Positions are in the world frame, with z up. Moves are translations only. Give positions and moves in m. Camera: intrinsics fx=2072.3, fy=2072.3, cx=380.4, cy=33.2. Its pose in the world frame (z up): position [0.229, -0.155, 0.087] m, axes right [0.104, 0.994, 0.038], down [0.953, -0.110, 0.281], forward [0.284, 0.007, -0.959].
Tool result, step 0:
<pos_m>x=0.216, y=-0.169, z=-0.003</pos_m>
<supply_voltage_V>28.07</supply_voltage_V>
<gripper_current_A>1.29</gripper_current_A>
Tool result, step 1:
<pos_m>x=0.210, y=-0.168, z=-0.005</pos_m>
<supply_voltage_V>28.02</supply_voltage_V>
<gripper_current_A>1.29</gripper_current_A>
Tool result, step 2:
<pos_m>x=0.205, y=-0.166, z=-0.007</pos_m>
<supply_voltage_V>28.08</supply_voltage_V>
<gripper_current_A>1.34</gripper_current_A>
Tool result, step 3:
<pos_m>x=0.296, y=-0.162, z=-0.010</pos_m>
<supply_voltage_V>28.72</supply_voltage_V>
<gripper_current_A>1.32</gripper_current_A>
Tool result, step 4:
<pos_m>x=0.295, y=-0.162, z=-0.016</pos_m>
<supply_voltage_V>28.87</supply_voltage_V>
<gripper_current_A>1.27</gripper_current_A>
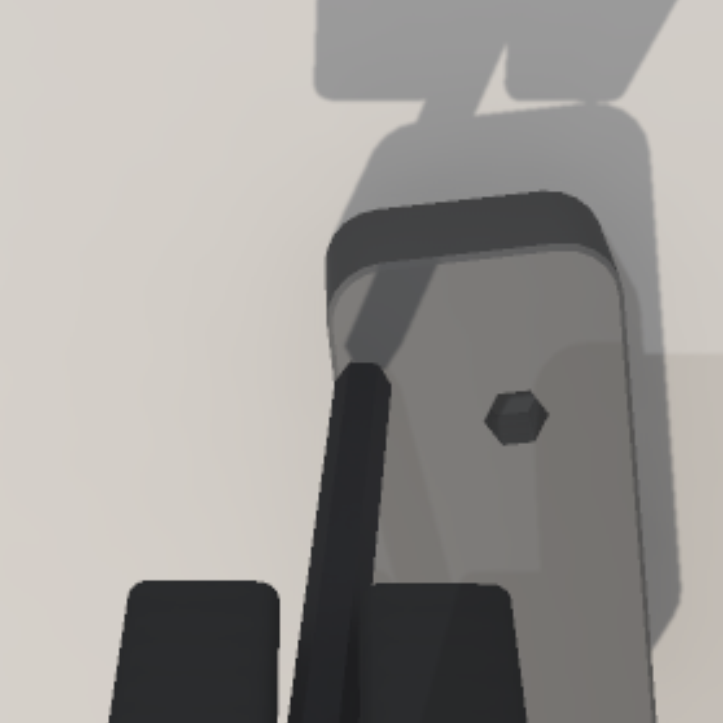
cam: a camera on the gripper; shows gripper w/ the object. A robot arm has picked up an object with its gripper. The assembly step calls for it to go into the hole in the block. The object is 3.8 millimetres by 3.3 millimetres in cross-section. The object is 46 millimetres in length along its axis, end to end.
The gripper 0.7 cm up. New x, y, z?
x=0.295, y=-0.162, z=-0.009
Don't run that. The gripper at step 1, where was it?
x=0.210, y=-0.168, z=-0.005
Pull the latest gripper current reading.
1.27 A
